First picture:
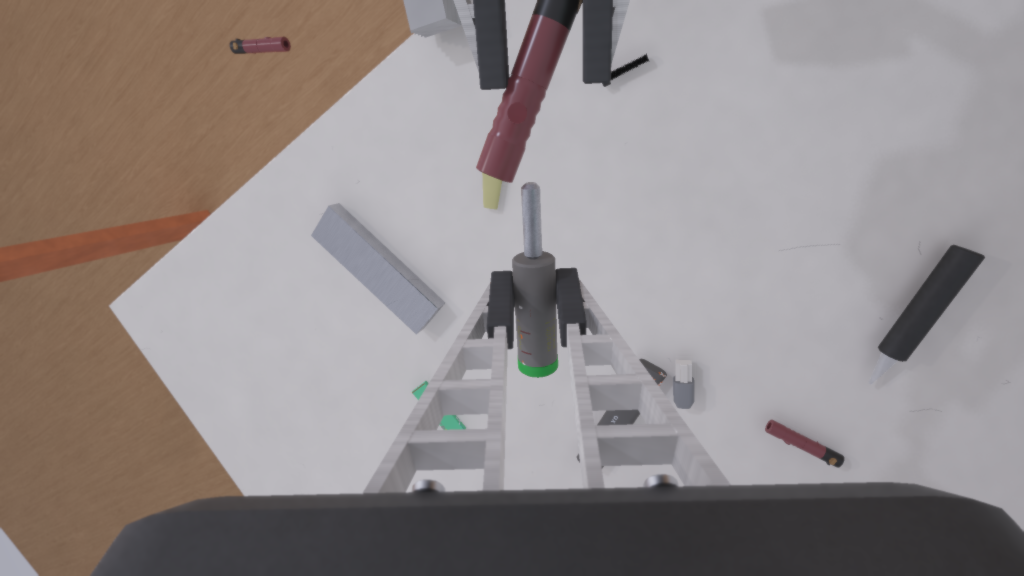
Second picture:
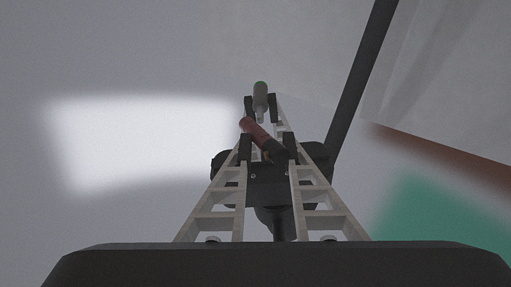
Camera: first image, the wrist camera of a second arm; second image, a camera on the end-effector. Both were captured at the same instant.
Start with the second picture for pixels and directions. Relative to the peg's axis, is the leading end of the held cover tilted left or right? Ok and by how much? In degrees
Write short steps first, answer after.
Leading end at [245, 123]
50 mm back along its center line: [278, 155]
If it were straight, that would be at [240, 173]
The difference has a component of 36.7 px right
At about 1.9 px/mm, that's 36.7 / 1.9 = 19.3 mm
Its rear end leans asin(19.3 / 50) = 23° that way, so its leading end points left
=> left, 23°
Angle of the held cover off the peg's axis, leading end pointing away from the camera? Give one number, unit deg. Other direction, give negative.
12
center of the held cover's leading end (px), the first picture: [494, 175]
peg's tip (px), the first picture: [530, 183]
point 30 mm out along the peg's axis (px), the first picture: [525, 61]
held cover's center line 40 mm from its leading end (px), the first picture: [551, 22]
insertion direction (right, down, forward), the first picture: [0.06, 0.91, 0.42]
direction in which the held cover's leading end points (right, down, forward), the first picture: [-0.37, 0.88, 0.29]
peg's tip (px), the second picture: [260, 121]
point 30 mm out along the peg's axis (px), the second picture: [259, 147]
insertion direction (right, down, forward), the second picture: [0.02, -0.59, 0.80]
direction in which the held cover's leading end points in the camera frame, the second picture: [-0.38, -0.40, 0.84]
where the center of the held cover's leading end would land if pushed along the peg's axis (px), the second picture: [246, 122]
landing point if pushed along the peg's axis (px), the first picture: [494, 184]
